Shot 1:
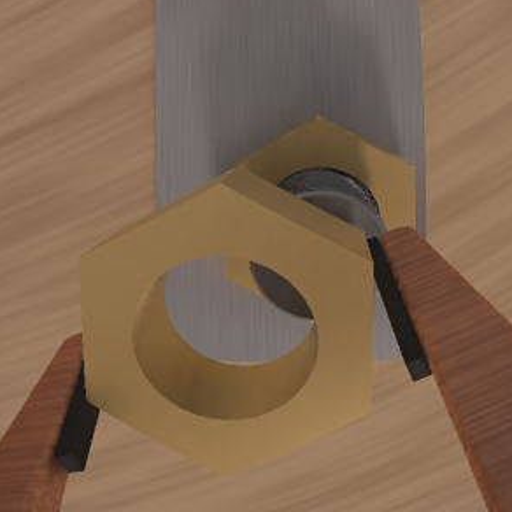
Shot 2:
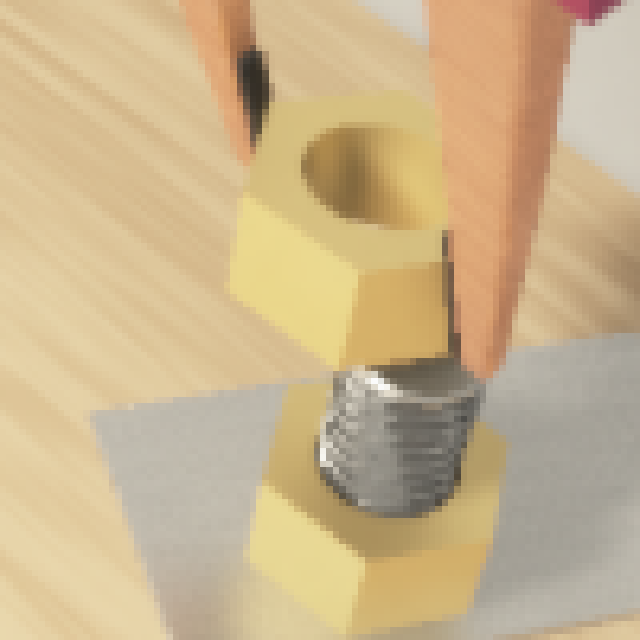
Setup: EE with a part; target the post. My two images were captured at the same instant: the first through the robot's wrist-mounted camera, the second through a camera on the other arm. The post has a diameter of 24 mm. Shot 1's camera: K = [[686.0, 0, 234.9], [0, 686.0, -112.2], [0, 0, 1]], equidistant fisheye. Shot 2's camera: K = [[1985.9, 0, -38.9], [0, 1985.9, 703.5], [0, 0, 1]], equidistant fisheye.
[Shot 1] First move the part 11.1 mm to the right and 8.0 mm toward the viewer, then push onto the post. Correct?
Yes. It's already straight, so go ahead.
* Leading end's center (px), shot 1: (241, 298)
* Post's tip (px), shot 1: (320, 258)
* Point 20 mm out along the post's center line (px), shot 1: (320, 293)
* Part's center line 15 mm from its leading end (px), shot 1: (228, 328)
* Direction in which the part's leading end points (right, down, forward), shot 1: [0.12, 0.28, 0.95]
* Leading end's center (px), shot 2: (361, 274)
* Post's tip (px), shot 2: (419, 344)
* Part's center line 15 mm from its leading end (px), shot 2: (377, 202)
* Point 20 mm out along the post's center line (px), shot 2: (443, 250)
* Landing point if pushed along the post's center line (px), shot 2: (357, 293)
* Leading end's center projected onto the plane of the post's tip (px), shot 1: (243, 290)
